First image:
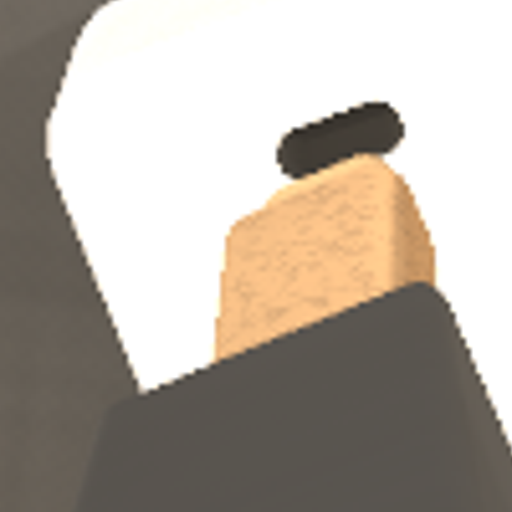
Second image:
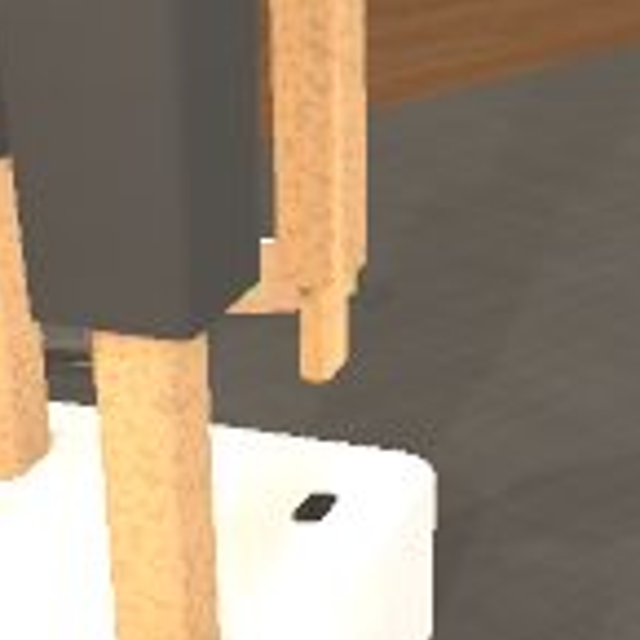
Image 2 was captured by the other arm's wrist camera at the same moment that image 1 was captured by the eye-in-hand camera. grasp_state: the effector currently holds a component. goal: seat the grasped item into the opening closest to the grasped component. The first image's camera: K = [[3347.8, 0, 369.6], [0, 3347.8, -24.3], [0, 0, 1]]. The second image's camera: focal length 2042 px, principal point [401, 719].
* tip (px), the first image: [329, 196]
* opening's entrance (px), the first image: [340, 141]
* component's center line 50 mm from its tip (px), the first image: [328, 460]
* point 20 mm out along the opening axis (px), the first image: [340, 219]
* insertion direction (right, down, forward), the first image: [-0.01, -0.20, 0.98]
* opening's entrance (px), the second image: [315, 507]
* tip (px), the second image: [323, 367]
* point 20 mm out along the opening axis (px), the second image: [312, 356]
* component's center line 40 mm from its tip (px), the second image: [318, 25]
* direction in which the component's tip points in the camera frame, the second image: [-0.01, 0.85, 0.53]
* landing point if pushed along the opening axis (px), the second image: [325, 508]
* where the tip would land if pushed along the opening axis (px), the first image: [330, 126]

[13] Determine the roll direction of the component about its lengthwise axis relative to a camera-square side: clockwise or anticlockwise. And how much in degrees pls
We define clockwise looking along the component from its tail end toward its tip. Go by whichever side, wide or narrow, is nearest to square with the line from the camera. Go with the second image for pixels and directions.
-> Hard to tell from this view: probably between 40° clockwise and 12° clockwise. A closer look or another angle would help.

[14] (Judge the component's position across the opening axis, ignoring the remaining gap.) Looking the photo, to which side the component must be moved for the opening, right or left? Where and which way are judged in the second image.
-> Left

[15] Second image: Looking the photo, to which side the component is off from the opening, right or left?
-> Right
